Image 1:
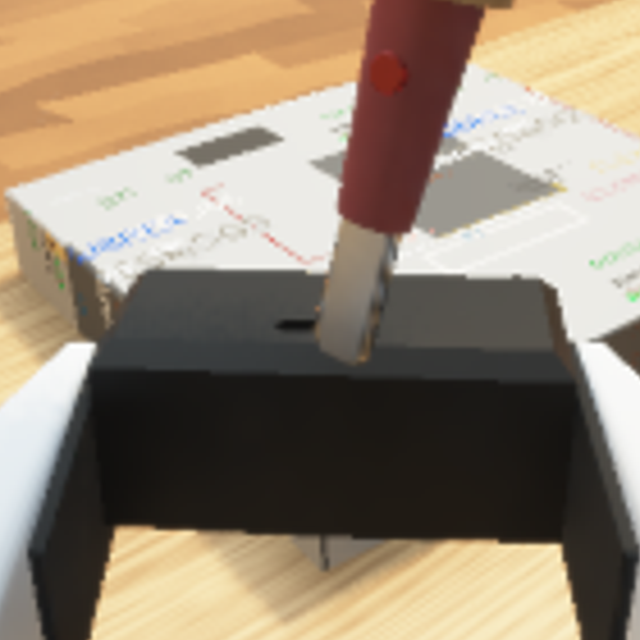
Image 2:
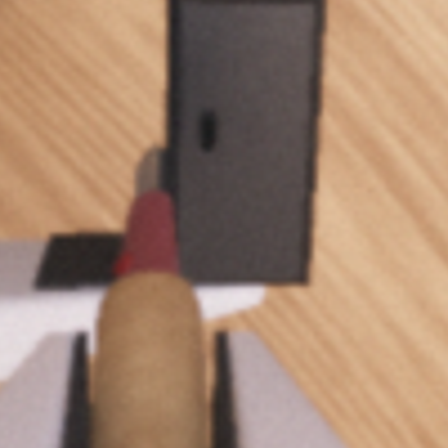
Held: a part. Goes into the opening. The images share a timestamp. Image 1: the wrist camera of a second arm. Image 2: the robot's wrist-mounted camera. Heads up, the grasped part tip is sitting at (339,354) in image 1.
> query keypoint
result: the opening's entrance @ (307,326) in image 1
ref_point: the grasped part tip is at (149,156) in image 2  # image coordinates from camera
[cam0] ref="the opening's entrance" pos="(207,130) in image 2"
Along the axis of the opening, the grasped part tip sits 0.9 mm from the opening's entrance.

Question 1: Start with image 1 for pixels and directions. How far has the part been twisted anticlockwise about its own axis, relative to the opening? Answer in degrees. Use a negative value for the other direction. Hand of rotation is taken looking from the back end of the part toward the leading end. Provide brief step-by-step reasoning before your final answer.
Across its leading end, its midline runs from (319,343) to (359,364)
Matched to the opening, that would run from (314,348) to (363,360)
So it's rolled about 31° clockwise
So: -31
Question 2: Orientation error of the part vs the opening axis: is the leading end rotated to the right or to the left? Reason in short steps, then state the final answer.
Leading end at (339,354)
20 mm back along its center line: (406,86)
If it were straight, that would be at (340,79)
The difference has a component of 66.9 px to the right
At about 15.24 px/mm, that's 66.9 / 15.24 = 4.4 mm
Its back end leans asin(4.4 / 20) = 13° that way, so its leading end points to the left
So: Left
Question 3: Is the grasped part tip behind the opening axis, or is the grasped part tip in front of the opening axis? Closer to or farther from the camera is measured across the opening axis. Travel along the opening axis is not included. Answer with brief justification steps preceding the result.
Image 1: leading end at (339,354), opening at (307,326)
Image 2: leading end at (149,156), opening at (207,130)
Let g be the gap along the axis, d the offset away from image 1's camera, and s the offset to the right in image 1
s ≈ 2.3 mm
In image 1 it looks -2.0 mm out along the axis: 0.91 g + 0.42 d - 0.01 s = -2.0
In image 2 it looks -6.7 mm across the axis (right is positive): 1.0 d - 0.03 s = -6.7
Solving: g = 0.9 mm, d = -6.6 mm
So: In front
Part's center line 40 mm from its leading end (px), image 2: (148,412)
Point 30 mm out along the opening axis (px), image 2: (218,244)
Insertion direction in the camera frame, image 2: [0.00, -0.48, 0.88]
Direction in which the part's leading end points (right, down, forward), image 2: [-0.01, -0.66, 0.75]
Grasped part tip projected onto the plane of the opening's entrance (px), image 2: (149,153)
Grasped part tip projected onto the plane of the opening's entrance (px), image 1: (339,365)
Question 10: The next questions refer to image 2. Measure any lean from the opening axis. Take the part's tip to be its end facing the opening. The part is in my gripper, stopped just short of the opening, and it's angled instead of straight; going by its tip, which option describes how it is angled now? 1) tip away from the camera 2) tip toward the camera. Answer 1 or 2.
2
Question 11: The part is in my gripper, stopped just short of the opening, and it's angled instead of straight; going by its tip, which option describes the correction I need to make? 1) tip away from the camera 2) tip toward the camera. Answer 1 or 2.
1
